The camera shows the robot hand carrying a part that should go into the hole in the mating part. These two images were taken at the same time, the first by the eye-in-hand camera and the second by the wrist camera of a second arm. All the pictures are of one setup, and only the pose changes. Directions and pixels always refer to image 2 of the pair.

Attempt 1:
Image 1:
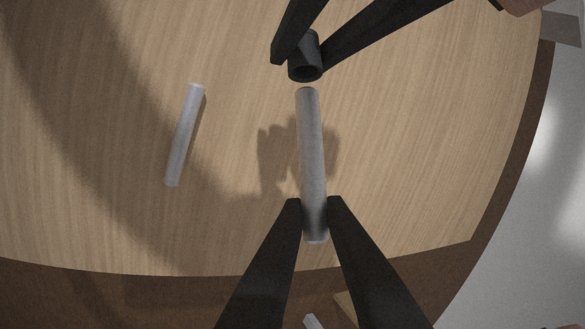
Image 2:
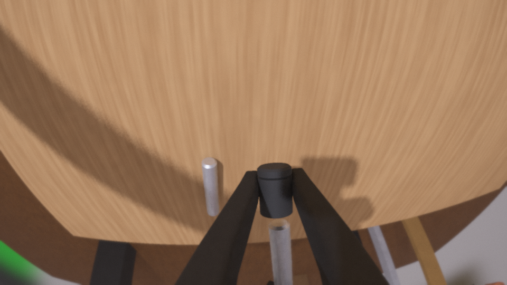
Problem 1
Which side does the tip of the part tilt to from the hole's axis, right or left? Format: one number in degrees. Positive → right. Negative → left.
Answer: -2.0
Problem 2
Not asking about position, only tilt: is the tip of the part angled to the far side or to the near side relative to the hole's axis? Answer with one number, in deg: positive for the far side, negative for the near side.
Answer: -3.9
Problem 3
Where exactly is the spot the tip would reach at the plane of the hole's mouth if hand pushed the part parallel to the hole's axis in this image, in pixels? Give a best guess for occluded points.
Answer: [278, 209]

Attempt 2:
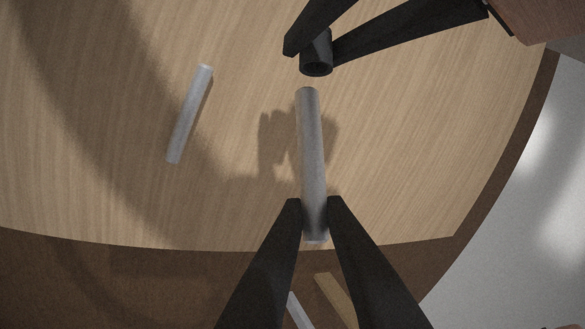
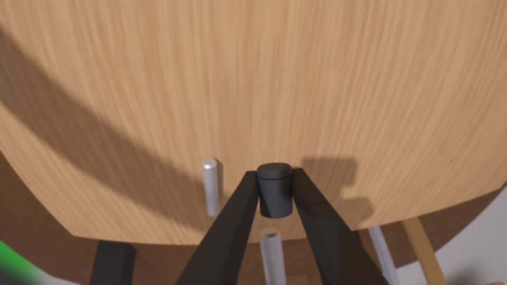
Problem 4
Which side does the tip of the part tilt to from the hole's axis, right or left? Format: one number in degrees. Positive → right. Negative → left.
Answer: -4.1
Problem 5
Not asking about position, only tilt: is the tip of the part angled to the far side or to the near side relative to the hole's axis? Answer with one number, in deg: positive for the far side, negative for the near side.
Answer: 2.8
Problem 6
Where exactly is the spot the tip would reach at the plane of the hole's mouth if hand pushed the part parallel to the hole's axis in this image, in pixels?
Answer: [268, 210]

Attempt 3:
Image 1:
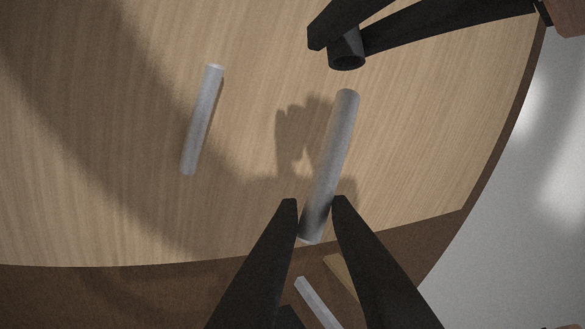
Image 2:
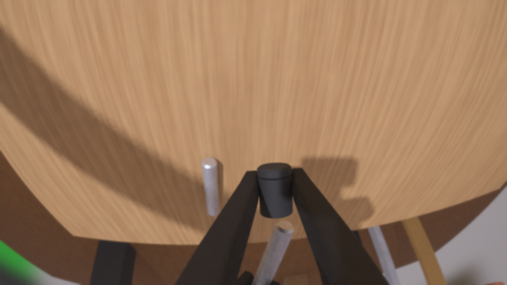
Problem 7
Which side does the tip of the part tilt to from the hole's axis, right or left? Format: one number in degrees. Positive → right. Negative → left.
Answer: 18.4
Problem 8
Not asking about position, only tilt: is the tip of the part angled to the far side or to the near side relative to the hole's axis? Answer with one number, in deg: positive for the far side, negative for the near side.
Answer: -9.6
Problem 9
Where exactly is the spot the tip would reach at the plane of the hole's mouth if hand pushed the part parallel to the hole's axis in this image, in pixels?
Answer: [284, 206]

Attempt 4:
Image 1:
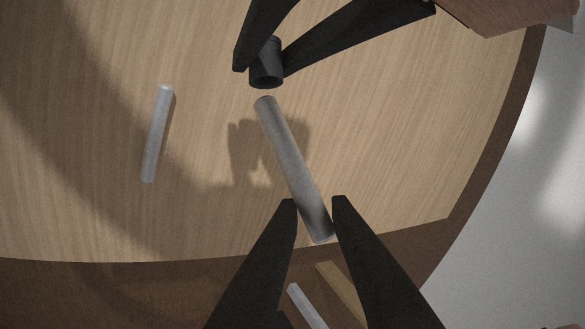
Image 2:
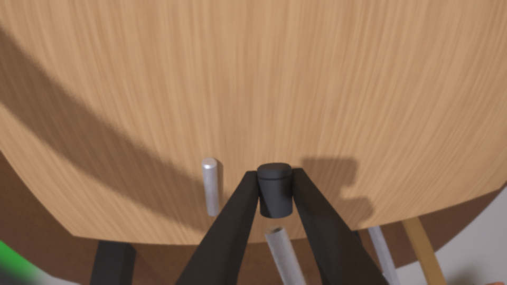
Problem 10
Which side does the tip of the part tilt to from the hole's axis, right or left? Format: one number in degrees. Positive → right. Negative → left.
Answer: -17.0
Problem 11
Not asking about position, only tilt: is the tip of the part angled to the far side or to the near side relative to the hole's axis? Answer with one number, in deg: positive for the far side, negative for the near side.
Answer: 12.5
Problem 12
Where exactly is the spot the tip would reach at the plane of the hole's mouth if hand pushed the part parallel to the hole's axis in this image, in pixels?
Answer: [272, 211]

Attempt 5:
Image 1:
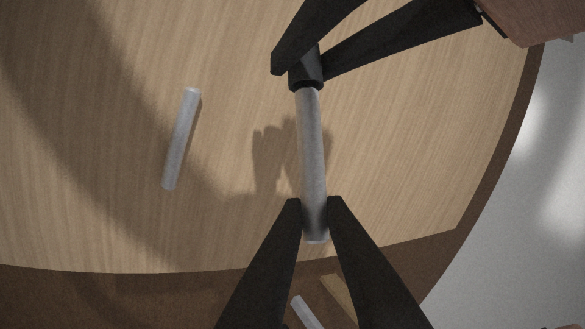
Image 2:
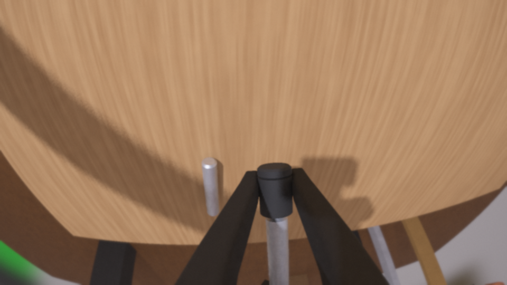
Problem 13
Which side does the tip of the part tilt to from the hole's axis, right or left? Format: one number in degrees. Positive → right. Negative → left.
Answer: 0.0
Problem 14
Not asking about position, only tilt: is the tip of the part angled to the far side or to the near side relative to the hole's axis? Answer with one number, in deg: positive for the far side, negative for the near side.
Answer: 0.0
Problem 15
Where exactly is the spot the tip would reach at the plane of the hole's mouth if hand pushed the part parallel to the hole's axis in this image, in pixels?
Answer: [276, 211]

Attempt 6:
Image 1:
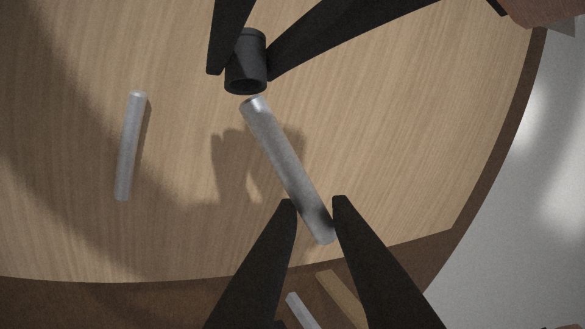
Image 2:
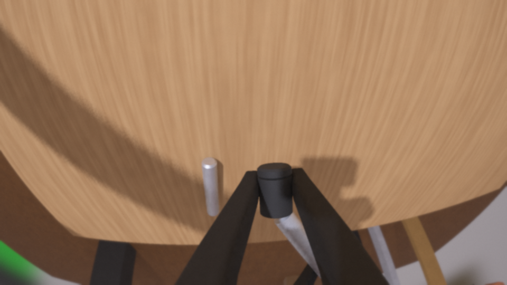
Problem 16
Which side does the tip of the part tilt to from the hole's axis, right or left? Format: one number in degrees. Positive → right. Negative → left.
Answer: -31.5
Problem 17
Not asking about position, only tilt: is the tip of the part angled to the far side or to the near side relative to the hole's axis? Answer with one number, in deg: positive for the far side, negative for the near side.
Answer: -4.8
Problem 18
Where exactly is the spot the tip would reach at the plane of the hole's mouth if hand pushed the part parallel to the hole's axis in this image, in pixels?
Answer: [281, 208]
